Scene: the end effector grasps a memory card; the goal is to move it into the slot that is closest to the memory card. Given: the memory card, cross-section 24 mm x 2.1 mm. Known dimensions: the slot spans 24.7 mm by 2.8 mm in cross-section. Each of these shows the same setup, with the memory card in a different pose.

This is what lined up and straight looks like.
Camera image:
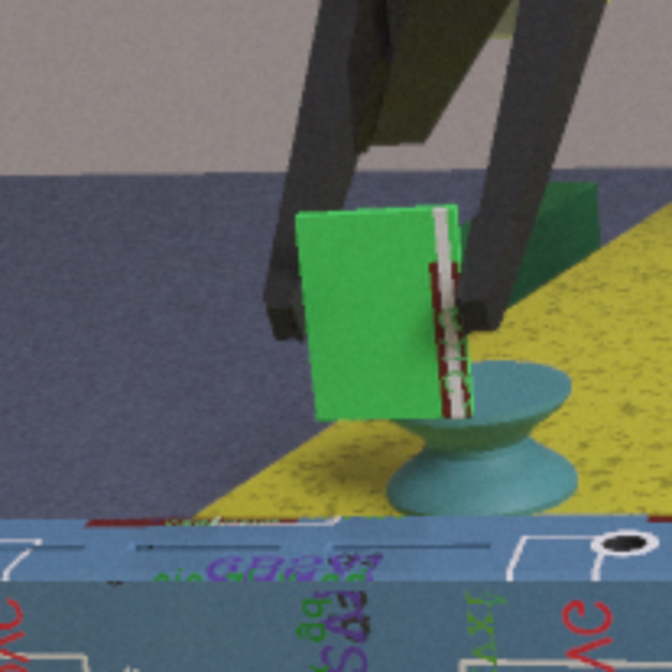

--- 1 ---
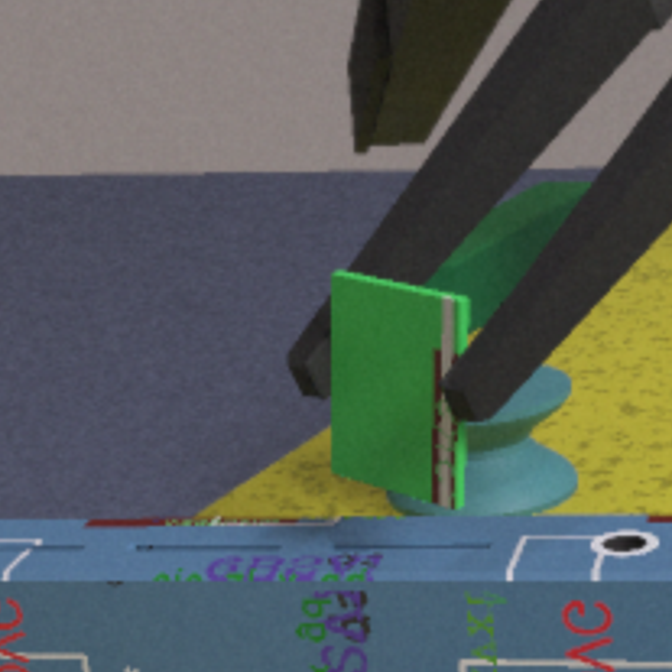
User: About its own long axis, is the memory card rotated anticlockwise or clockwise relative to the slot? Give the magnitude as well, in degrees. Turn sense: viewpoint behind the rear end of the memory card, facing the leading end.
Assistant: Clockwise, 26°
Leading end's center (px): [396, 490]
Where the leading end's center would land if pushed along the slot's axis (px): [402, 553]
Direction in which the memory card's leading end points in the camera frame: [0.01, 0.95, 0.32]

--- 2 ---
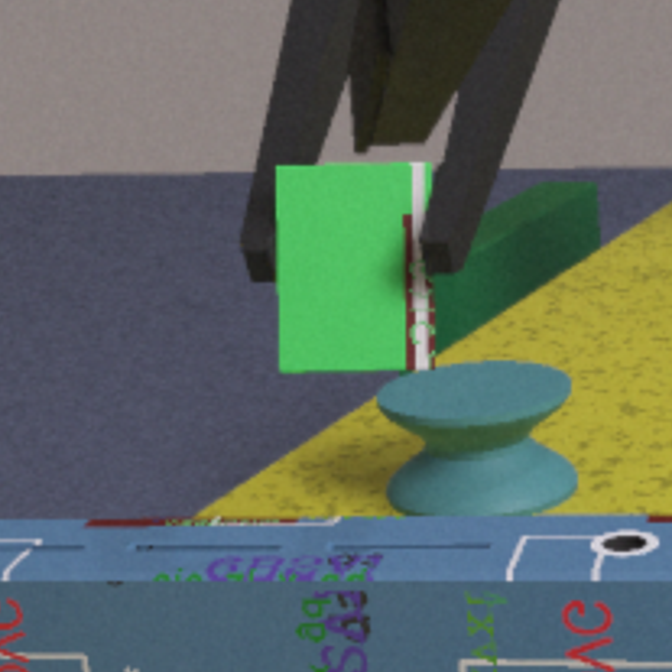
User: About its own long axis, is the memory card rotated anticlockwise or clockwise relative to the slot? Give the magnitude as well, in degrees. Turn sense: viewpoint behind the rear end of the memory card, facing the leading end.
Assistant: Anticlockwise, 16°
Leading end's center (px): [357, 371]
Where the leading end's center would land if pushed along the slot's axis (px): [374, 528]
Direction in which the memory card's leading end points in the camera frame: [0.02, 1.00, -0.01]
